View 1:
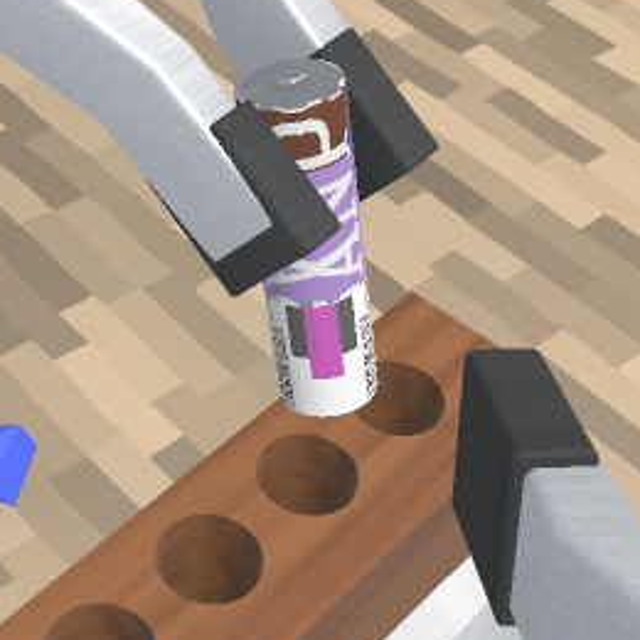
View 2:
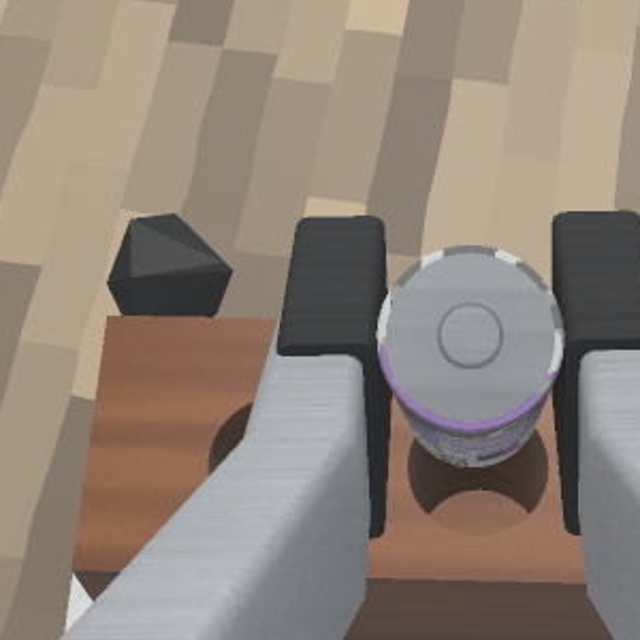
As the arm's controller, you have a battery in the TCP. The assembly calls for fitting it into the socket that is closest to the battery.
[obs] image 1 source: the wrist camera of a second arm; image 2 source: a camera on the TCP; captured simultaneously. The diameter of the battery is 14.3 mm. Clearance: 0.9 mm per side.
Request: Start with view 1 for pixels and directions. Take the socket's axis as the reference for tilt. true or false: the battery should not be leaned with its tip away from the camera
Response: false
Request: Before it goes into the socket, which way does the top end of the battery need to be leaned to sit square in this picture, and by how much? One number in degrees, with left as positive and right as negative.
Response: -15°
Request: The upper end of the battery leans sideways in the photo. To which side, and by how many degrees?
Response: Left, 15°
